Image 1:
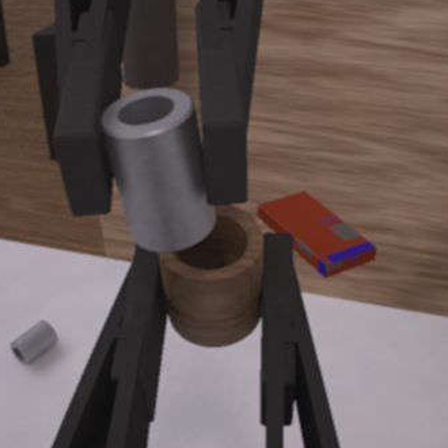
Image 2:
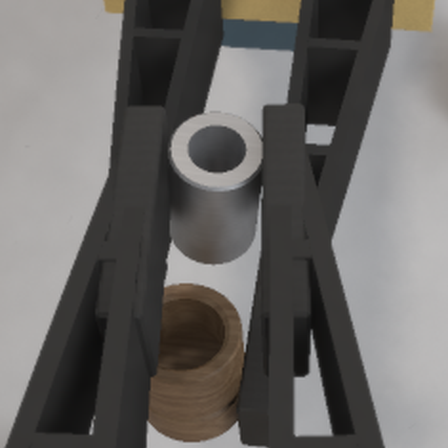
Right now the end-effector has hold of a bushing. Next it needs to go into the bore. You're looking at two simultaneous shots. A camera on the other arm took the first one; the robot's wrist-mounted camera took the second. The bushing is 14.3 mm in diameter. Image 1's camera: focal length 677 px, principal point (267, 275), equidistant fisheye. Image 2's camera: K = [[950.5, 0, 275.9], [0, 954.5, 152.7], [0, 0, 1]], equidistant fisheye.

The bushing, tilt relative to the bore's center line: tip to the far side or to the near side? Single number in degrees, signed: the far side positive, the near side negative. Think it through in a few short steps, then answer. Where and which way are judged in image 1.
If it were straight, the bushing would be seen about 45° from end-on
It's seen about 53° from end-on
Its tail end leans 53 - 45 = 8° to the far side, so its tip points to the near side
Final answer: -8
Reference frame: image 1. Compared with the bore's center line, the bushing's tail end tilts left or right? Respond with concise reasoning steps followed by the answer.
Tip at (173, 223)
20 mm back along its center line: (148, 119)
If it were straight, that would be at (161, 126)
The difference has a component of 13.3 px left
At about 6.82 px/mm, that's 13.3 / 6.82 = 2.0 mm
Its tail end leans asin(2.0 / 20) = 6° that way, so its tip points right
Final answer: Left
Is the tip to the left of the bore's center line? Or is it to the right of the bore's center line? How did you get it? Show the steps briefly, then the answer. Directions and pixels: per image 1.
Tip at (173, 223), bore at (209, 238)
Gap along the axis ≈ 15.2 mm
Pushed straight in, it lands at (180, 282)
Its miss has a component of 33.4 px left
Scale that way ≈ 5.34 px/mm
Offset = 33.4 / 5.34 = 6.3 mm
Final answer: Left
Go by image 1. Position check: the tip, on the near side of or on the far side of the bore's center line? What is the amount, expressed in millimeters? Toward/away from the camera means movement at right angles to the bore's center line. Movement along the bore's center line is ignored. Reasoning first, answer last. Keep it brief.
Image 1: tip at (173, 223), bore at (209, 238)
Image 2: tip at (212, 226), bore at (182, 330)
Let g be the gap along the axis, d the offset away from image 1's camera, and s the offset to the right in image 1
s ≈ -6.3 mm
In image 1 it looks 2.9 mm out along the axis: 0.69 g + 0.73 d + 0.03 s = 2.9
In image 2 it looks 15.9 mm out along the axis: 0.55 g - 0.82 d + 0.14 s = 15.9
Solving: g = 15.3 mm, d = -10.2 mm
Final answer: 10.2 mm to the near side
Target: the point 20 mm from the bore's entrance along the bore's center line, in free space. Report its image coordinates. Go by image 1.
(204, 158)
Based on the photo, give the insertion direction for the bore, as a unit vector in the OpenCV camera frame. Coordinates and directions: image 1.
[-0.01, 0.64, 0.76]
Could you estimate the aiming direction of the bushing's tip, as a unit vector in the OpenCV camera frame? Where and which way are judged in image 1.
[0.10, 0.72, 0.68]
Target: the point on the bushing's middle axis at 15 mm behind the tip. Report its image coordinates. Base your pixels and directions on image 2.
(215, 174)
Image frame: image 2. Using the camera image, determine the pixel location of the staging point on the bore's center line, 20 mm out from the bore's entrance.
(169, 260)
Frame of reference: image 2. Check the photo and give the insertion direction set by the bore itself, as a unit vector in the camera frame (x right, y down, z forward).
[0.02, 0.69, 0.73]
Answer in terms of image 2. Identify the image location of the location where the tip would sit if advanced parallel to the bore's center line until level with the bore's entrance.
(218, 281)
